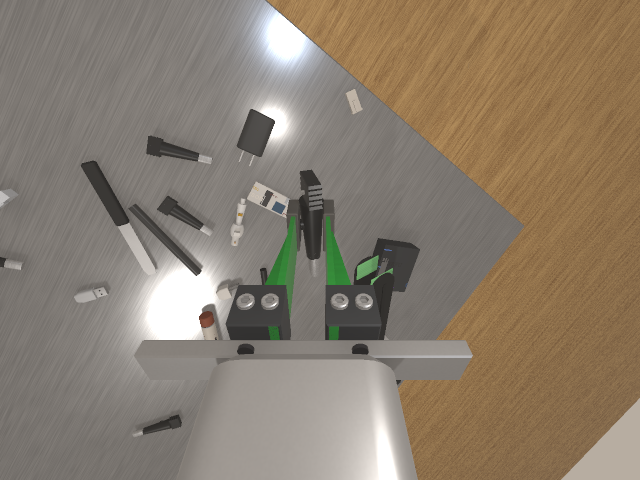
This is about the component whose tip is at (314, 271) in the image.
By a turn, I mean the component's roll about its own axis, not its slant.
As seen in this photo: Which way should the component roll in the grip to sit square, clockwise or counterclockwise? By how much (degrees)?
Clockwise, 16°
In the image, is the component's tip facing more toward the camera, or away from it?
Away
